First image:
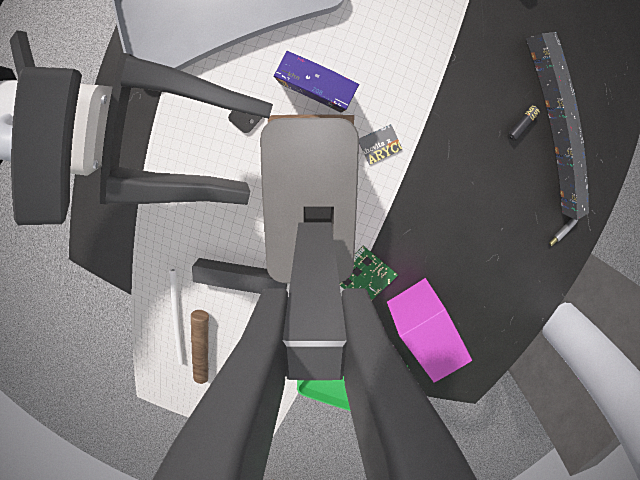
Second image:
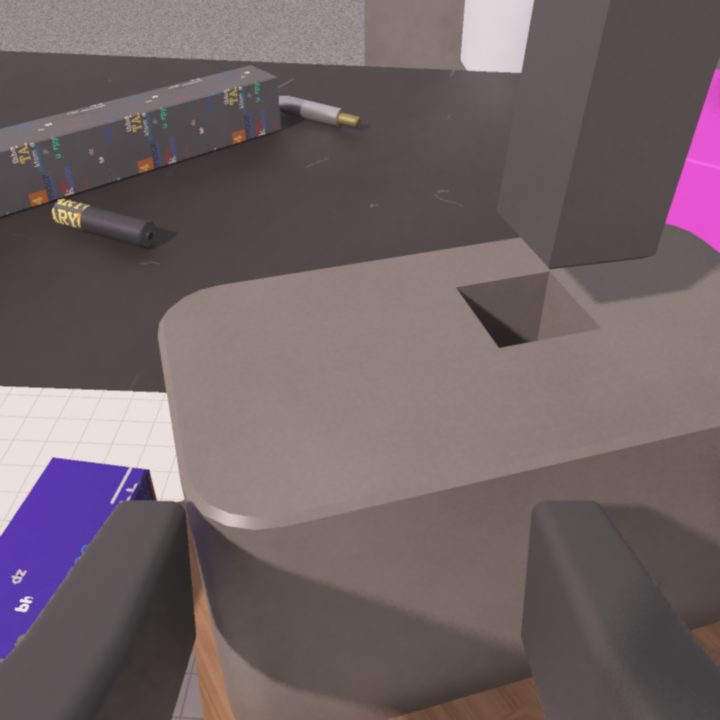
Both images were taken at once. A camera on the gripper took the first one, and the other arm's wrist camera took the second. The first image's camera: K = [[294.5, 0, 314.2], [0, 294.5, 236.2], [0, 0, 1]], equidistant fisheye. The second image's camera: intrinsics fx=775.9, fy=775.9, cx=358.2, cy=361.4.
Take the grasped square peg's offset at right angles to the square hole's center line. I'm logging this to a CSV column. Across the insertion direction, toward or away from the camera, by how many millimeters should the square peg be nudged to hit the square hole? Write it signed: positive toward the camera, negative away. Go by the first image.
5

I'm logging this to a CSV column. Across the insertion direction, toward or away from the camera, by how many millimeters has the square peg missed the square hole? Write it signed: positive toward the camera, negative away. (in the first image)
-5

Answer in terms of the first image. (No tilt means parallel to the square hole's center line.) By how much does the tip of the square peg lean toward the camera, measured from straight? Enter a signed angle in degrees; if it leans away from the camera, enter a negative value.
3°

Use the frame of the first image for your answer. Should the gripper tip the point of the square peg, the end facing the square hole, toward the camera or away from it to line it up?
Away from it

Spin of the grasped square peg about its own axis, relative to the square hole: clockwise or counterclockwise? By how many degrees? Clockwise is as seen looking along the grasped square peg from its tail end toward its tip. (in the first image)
0°
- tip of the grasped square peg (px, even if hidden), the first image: [314, 236]
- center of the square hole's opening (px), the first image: [318, 220]
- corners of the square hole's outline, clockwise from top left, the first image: [303, 206], [334, 206], [333, 235], [303, 235]
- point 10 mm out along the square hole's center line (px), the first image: [318, 226]
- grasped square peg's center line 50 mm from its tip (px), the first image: [314, 287]
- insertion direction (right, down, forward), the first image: [0.00, -0.36, 0.93]
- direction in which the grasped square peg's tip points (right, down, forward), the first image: [0.00, -0.41, 0.91]
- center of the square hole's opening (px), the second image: [525, 307]
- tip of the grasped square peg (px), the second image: [571, 238]
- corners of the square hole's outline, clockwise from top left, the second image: [455, 287], [549, 271], [601, 328], [498, 348]
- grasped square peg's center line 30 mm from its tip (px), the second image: [621, 37]
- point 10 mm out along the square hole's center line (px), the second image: [534, 255]
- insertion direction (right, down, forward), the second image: [0.00, 0.78, 0.63]
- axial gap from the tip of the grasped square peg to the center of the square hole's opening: 14 mm
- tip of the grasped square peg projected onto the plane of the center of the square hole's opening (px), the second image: [557, 309]
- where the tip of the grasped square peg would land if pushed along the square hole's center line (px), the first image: [314, 228]

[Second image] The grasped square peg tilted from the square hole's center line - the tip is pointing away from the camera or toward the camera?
toward

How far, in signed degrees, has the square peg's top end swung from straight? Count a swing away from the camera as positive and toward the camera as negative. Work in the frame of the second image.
+2°
